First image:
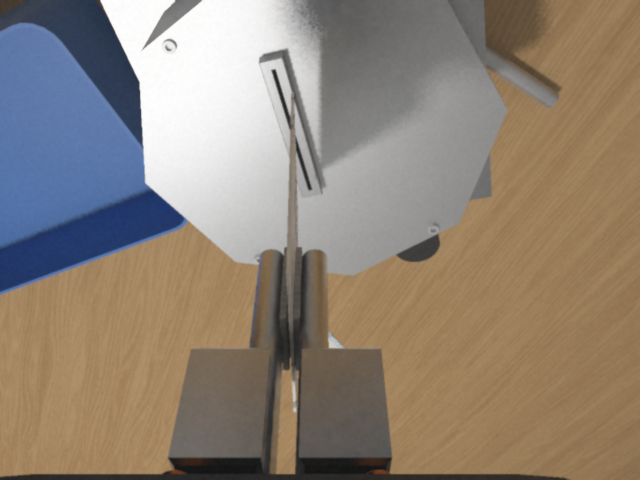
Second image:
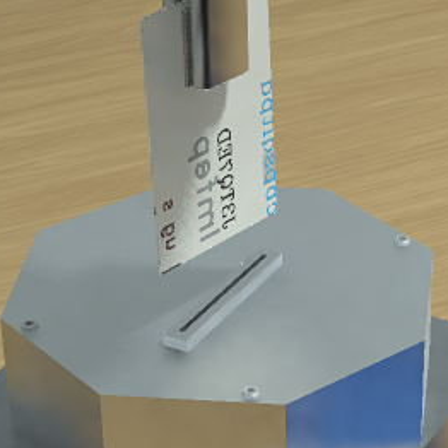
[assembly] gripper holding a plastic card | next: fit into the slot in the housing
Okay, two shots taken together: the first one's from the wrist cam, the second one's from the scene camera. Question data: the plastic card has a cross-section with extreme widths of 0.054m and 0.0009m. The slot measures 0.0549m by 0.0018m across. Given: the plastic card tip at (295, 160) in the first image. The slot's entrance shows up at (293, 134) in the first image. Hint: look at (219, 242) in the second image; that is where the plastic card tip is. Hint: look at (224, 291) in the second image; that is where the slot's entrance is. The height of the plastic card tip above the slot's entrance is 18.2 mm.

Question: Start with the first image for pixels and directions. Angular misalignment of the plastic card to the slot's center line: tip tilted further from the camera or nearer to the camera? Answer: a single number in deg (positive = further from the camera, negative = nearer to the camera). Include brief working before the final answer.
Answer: Tip at (295, 160)
50 mm back along its center line: (293, 253)
If it were straight, that would be at (289, 255)
The difference has a component of 1.5 px nearer to the camera
At about 2.46 px/mm, that's 1.5 / 2.46 = 0.6 mm
Its tail end leans asin(0.6 / 50) = 1° that way, so its tip points further from the camera
Answer: 1
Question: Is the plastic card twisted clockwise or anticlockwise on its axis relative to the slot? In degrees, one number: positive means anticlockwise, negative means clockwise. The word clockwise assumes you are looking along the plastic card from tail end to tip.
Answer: -13
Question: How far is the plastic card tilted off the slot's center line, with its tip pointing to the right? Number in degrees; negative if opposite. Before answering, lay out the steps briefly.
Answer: Tip at (295, 160)
50 mm back along its center line: (293, 253)
If it were straight, that would be at (289, 255)
The difference has a component of 4.1 px to the right
At about 3.38 px/mm, that's 4.1 / 3.38 = 1.2 mm
Its tail end leans asin(1.2 / 50) = 1° that way, so its tip points to the left
Answer: -1
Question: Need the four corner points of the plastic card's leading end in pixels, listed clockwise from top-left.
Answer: (291, 95), (294, 95), (298, 215), (295, 215)
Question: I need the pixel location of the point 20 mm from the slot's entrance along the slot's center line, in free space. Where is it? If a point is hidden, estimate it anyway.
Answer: (291, 163)
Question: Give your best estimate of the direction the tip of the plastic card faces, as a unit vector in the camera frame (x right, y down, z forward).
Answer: [-0.03, -0.66, 0.75]
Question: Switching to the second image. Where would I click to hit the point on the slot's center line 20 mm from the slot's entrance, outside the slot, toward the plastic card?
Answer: (222, 238)
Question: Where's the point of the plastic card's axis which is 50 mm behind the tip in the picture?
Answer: (210, 101)
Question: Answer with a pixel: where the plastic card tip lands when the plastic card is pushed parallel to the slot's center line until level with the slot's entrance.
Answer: (221, 290)
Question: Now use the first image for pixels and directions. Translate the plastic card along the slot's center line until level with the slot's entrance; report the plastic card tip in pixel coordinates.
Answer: (296, 134)
